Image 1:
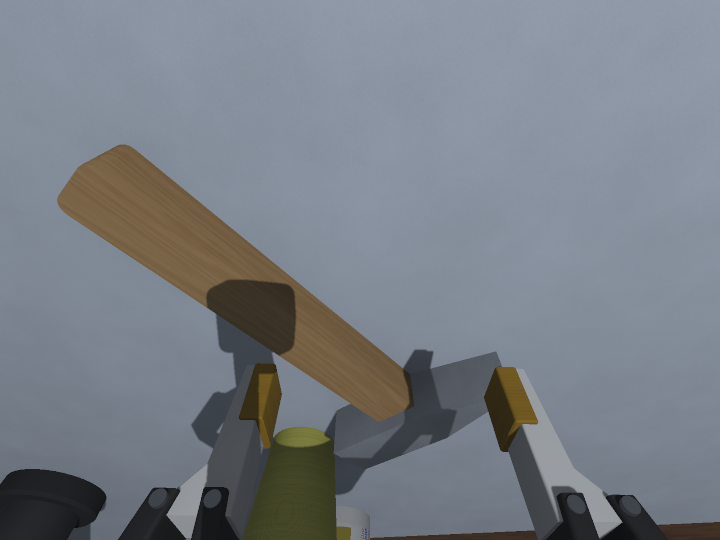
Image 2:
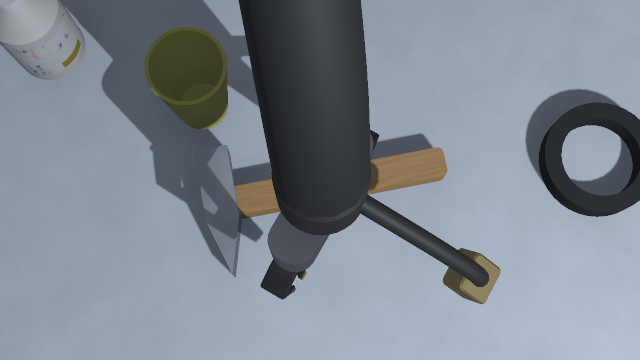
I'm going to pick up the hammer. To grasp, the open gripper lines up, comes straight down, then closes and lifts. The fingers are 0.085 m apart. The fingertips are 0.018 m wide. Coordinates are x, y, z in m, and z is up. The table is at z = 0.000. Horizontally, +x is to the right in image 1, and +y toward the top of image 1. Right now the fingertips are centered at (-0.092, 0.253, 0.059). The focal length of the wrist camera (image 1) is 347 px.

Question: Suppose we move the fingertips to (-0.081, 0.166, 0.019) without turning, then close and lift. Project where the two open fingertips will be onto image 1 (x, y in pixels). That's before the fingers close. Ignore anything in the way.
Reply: (327, 410) and (458, 412)

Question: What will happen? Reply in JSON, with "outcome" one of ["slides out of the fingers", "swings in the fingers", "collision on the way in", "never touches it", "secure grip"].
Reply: {"outcome": "collision on the way in"}

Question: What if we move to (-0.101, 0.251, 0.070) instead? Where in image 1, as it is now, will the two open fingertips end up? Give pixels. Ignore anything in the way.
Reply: (250, 408) and (472, 411)

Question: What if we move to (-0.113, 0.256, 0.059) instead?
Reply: (226, 373) and (438, 377)
